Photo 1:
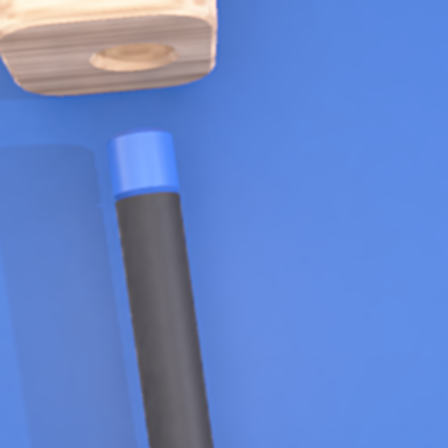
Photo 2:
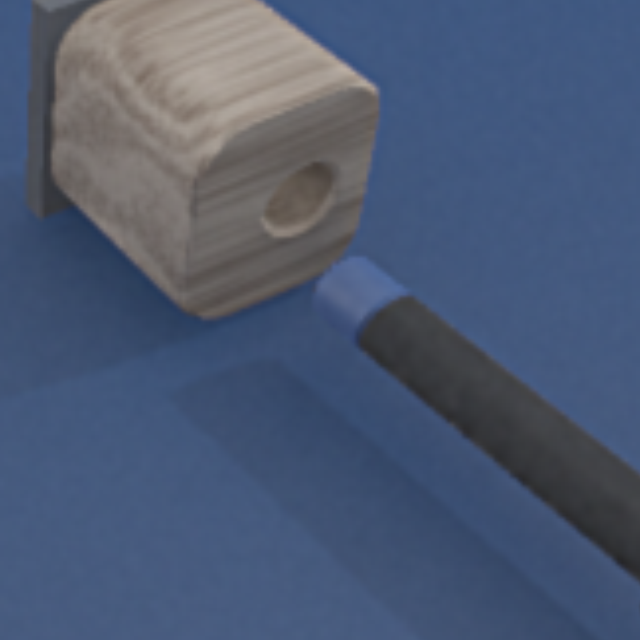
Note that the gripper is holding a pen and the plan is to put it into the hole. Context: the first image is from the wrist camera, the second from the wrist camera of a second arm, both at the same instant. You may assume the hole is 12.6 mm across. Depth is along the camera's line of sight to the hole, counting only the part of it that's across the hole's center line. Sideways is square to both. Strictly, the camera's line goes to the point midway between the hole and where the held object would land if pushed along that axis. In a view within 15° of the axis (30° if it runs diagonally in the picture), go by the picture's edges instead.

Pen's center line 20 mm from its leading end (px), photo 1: (155, 255)
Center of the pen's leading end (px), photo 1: (138, 134)
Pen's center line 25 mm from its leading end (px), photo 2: (466, 387)
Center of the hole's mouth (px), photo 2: (303, 199)
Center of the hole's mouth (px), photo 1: (135, 57)
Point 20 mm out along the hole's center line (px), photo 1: (146, 185)
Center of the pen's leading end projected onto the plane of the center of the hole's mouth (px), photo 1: (133, 73)
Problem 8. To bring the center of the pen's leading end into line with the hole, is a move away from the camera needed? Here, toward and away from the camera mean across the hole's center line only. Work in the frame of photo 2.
No
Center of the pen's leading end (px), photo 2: (336, 282)
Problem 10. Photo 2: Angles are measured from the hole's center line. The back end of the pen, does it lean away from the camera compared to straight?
Yes
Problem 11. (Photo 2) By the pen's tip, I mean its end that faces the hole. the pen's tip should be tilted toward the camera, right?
no
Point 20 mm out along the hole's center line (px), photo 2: (397, 279)
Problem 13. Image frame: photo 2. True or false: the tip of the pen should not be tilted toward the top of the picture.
False
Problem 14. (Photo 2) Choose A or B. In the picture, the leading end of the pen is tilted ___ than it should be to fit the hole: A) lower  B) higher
A
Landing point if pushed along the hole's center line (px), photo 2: (292, 243)
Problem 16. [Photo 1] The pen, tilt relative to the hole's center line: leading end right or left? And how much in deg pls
3° left
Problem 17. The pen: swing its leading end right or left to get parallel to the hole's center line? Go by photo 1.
Right
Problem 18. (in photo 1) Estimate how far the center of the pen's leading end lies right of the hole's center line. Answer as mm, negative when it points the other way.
-0.6
